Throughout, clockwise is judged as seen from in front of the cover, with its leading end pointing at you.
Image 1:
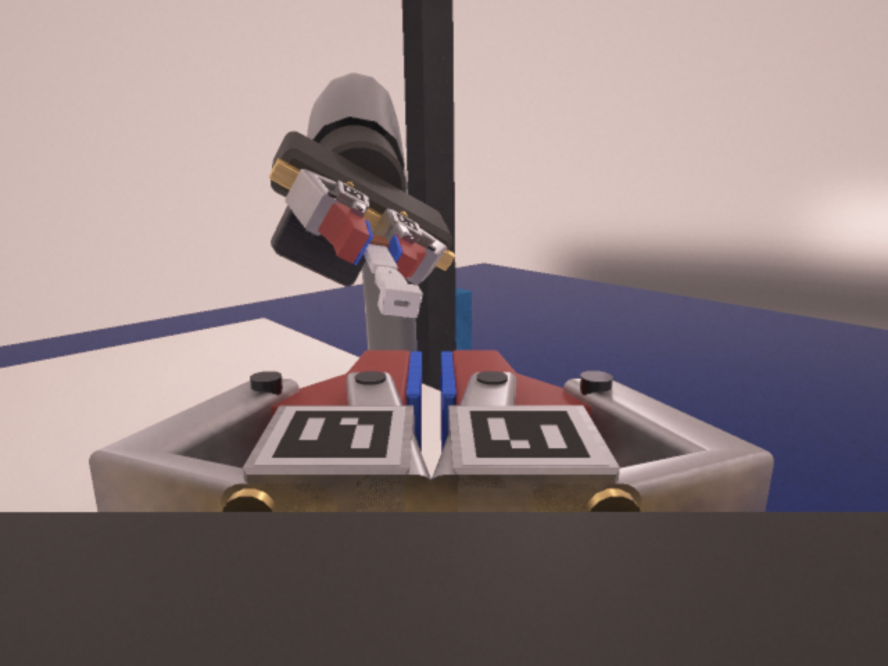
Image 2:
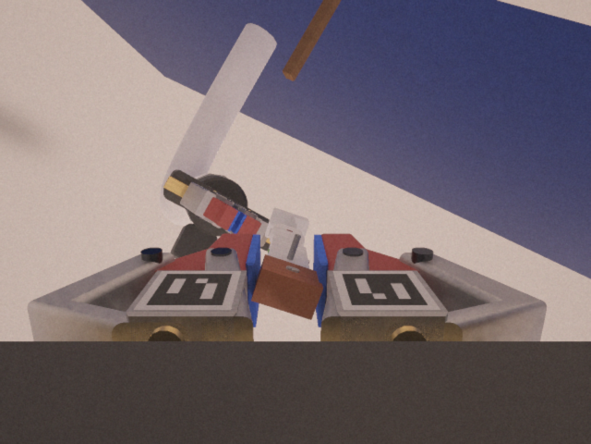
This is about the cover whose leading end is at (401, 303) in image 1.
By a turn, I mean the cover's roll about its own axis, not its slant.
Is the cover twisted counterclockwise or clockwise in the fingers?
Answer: Counterclockwise
